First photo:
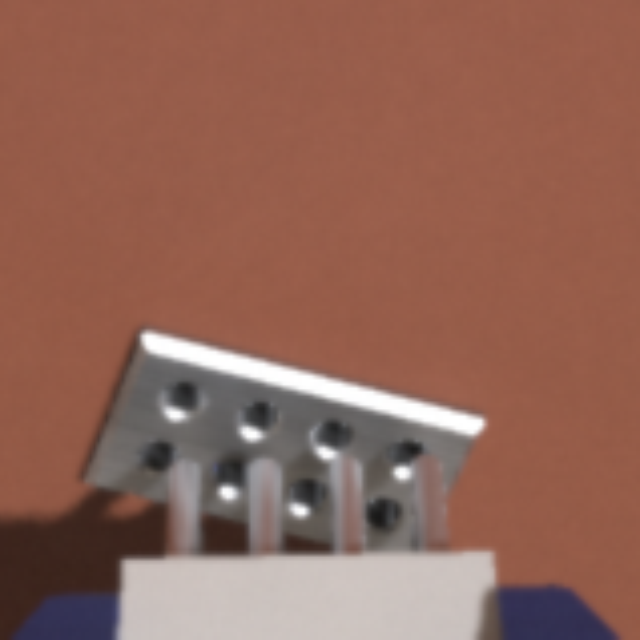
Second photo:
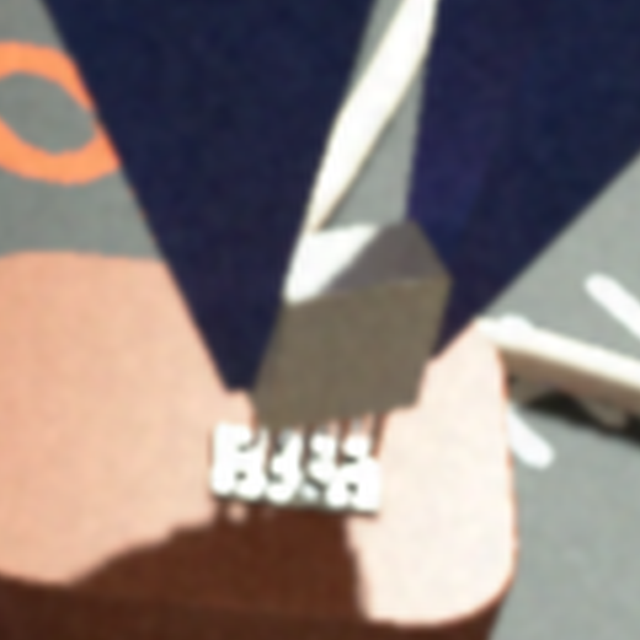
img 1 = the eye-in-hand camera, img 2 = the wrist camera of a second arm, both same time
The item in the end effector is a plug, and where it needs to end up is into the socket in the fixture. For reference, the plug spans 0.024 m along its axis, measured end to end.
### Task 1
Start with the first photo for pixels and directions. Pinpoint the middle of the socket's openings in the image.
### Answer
[283, 458]
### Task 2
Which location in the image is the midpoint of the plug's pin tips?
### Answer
[306, 501]
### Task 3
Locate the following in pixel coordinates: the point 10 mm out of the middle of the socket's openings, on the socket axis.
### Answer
[288, 625]
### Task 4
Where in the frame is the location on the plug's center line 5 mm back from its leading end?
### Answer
[308, 581]
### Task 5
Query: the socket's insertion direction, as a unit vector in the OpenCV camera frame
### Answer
[0.00, -0.45, 0.90]
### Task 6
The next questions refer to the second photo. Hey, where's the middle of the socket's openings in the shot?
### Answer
[296, 467]
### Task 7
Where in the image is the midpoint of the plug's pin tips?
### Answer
[311, 452]
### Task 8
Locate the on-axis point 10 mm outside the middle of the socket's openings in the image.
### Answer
[315, 394]
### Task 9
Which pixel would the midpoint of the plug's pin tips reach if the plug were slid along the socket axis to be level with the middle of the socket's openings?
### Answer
[307, 468]
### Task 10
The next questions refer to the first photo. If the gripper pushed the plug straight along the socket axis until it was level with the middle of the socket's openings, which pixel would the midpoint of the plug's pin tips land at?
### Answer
[304, 465]
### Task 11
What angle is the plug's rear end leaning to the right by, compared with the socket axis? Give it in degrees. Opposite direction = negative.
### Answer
0
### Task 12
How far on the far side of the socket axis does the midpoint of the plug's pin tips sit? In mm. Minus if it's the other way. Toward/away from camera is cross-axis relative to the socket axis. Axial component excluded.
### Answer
0
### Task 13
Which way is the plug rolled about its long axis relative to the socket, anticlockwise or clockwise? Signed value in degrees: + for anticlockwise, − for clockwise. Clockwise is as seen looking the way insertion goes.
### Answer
+20
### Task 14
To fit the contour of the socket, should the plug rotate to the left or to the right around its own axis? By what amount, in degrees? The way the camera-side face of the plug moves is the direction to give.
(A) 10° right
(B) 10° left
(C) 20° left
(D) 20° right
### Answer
D
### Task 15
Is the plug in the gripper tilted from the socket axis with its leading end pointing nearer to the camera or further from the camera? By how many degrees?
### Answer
2° further
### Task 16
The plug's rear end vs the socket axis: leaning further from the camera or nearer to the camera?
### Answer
nearer
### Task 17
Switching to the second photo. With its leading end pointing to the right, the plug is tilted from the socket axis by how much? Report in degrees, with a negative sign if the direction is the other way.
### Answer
+1
